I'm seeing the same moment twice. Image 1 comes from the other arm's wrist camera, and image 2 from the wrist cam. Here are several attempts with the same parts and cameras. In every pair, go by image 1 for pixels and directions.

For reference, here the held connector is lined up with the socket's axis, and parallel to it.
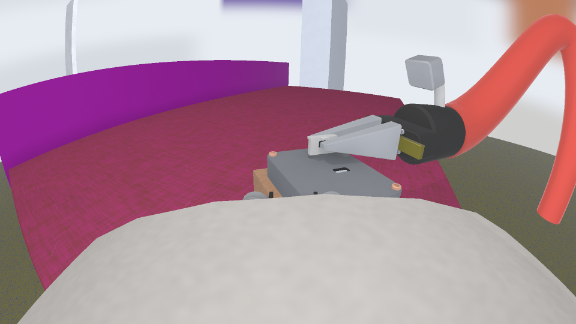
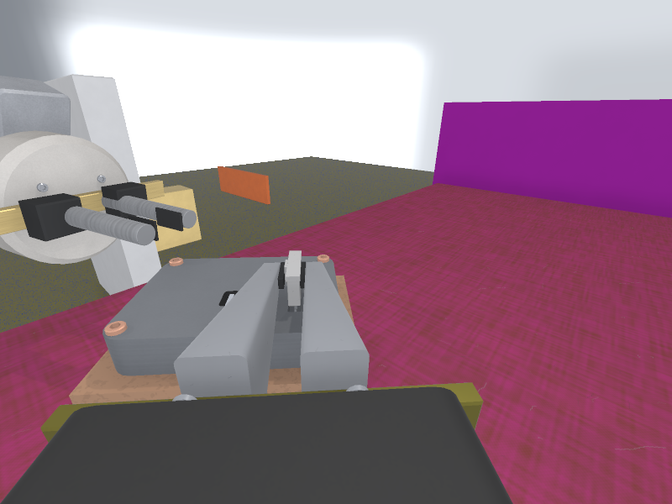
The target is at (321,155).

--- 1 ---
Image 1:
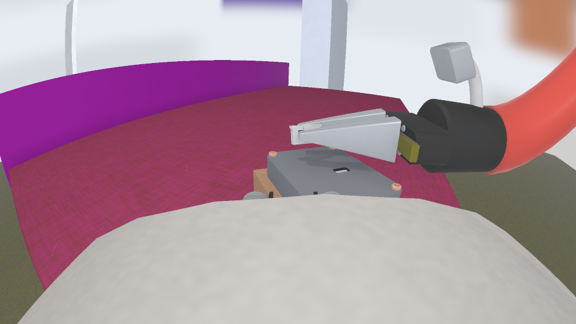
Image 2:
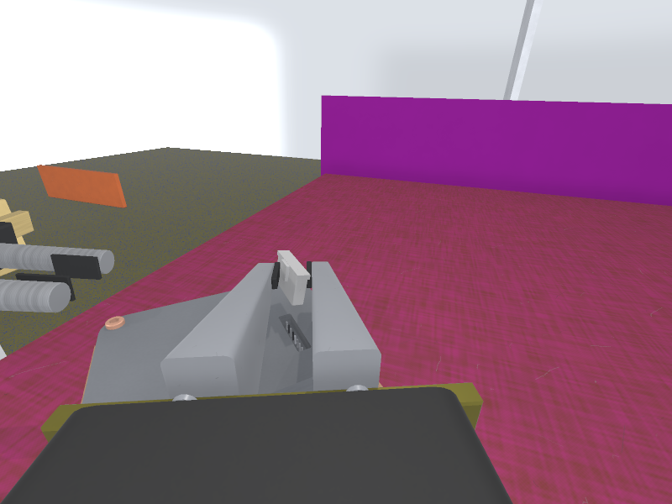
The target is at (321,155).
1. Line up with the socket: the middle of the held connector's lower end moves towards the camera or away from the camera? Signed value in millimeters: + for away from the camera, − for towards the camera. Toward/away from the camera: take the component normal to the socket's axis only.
4.2
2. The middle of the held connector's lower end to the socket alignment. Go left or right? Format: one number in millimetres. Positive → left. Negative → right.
-12.8
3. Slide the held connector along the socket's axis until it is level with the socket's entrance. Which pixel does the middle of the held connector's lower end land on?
(305,156)

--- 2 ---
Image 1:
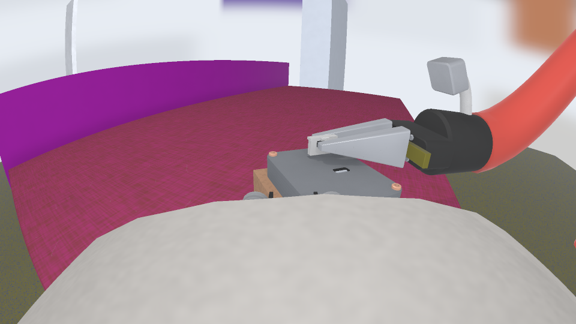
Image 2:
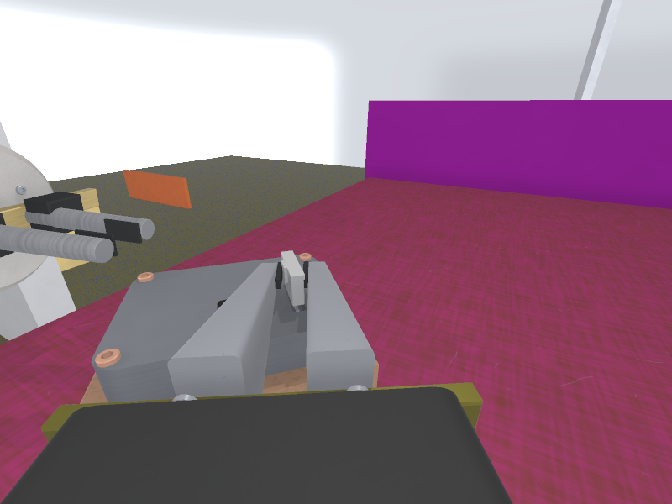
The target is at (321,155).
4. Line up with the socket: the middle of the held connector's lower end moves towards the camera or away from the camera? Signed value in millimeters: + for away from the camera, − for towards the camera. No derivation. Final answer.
0.3
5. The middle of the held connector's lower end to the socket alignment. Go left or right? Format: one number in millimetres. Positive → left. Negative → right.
0.0
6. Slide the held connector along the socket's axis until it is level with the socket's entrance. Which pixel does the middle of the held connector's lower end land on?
(321,155)

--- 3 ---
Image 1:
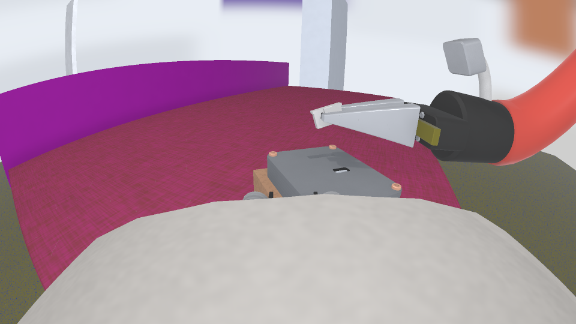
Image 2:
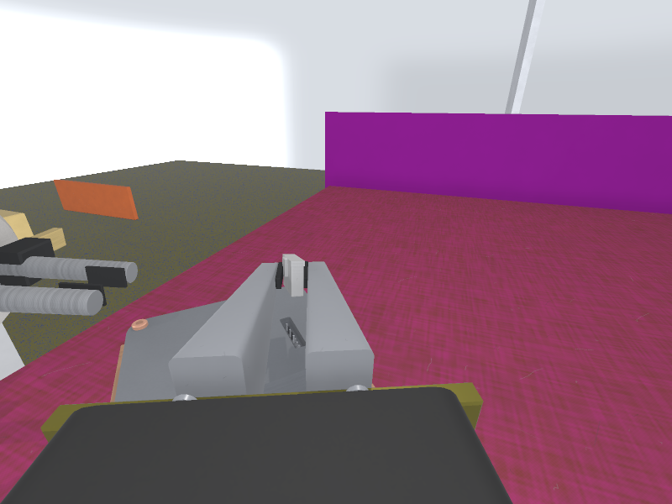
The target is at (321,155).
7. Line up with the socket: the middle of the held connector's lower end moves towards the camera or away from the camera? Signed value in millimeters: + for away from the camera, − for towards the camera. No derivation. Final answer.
-2.4
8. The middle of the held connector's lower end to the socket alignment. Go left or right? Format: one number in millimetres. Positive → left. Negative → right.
4.8
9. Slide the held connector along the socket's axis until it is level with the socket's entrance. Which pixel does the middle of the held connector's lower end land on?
(327,155)

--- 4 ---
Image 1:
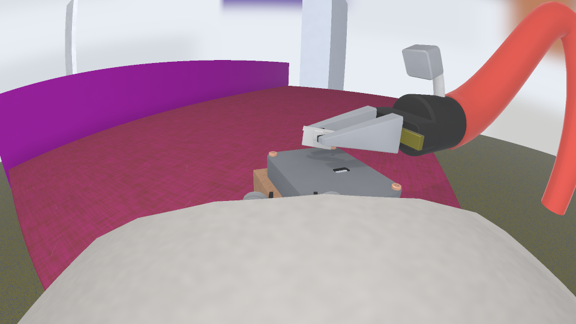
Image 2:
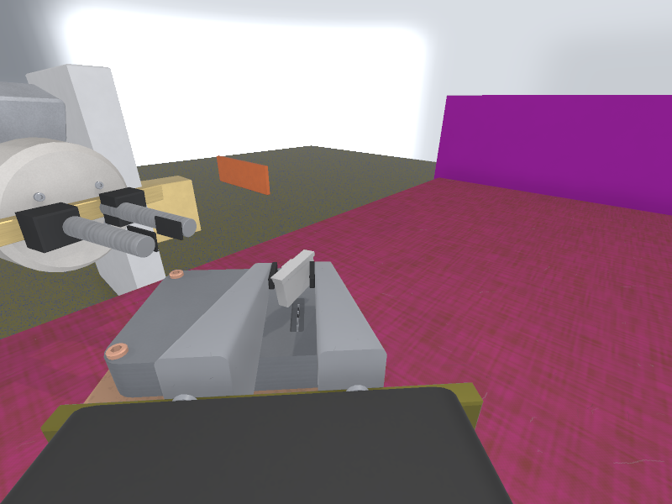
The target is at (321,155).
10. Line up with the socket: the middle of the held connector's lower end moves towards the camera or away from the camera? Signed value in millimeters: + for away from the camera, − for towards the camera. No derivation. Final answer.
2.1
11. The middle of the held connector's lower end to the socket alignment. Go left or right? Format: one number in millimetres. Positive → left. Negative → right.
-4.6
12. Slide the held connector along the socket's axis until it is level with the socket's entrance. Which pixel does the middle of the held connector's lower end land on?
(315,156)

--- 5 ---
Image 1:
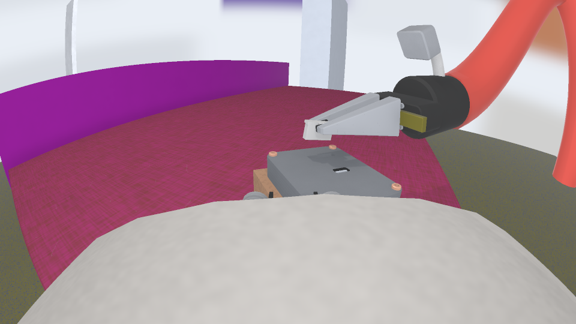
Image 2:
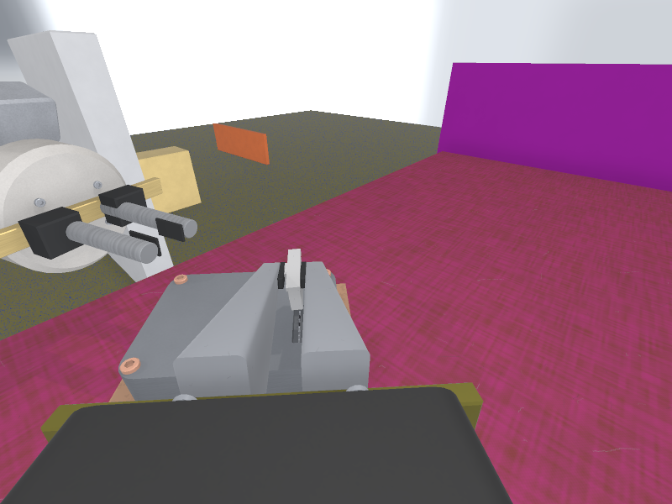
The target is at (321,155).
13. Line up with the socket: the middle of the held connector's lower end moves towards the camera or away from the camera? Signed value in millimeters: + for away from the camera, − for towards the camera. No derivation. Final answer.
2.7
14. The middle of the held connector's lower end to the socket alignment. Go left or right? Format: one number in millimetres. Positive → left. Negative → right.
-4.5
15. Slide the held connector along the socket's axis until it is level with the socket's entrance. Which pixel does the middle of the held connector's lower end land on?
(315,156)
